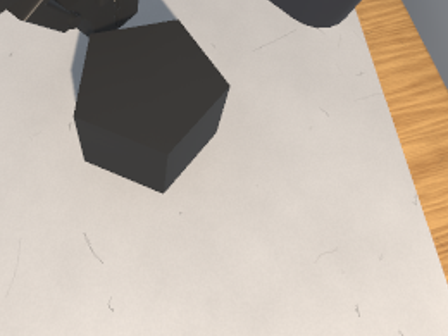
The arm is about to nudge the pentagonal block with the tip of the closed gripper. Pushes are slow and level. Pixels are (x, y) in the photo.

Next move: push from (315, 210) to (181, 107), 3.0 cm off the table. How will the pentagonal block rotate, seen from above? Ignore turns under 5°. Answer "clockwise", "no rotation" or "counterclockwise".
no rotation

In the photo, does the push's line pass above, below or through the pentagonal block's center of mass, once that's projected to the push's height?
Through it

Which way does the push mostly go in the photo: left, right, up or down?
left
